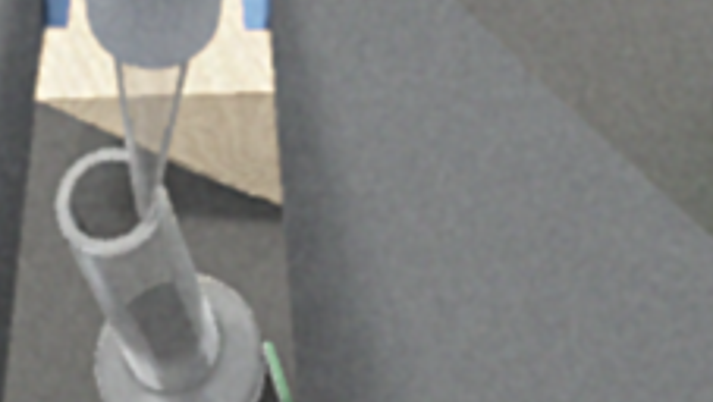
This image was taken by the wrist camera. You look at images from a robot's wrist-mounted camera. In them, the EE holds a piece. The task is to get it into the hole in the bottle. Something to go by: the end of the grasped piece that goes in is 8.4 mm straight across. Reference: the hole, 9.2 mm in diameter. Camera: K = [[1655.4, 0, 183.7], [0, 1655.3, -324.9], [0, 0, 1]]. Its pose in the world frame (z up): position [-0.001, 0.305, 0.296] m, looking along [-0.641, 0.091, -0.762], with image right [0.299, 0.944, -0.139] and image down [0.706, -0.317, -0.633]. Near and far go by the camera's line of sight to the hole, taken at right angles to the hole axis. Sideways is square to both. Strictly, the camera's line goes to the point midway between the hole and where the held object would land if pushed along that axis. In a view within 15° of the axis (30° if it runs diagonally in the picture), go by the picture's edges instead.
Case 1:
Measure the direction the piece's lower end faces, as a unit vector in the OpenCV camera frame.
[-0.03, 0.62, 0.79]
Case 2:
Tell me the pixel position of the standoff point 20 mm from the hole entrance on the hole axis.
[74, 121]
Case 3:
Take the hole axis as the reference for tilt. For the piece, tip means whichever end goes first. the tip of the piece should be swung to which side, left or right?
right
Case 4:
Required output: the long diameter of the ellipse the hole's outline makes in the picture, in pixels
86 px
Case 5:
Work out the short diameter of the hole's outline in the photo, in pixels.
78 px
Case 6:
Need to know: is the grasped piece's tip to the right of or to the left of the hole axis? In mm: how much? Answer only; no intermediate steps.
right, 3.0 mm
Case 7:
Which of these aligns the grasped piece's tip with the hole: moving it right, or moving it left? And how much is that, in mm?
left, 3.0 mm
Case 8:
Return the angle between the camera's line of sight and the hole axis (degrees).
24 deg
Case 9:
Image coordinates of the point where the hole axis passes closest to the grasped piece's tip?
[108, 198]
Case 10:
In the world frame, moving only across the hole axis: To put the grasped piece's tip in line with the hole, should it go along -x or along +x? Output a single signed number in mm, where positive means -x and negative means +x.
3.0
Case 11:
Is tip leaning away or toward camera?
away
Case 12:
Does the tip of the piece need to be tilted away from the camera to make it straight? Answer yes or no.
no
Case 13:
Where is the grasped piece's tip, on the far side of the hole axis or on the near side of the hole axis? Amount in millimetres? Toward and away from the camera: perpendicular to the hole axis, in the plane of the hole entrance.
near side, 3.3 mm
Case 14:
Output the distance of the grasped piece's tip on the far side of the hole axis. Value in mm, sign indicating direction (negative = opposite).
-3.3
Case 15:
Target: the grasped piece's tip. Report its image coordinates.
[145, 212]
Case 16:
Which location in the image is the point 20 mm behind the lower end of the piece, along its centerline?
[148, 139]
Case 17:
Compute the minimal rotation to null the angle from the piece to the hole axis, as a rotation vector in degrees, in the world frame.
[9, -4, 0]
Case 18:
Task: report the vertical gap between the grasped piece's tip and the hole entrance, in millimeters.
0.2 mm
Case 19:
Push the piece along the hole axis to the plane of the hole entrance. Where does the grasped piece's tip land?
[145, 213]
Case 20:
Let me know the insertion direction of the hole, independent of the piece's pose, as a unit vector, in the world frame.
[0.00, 0.00, -1.00]
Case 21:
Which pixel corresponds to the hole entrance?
[109, 199]
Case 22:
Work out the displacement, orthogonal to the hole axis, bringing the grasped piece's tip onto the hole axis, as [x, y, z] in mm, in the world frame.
[-3.0, -3.4, 0.0]
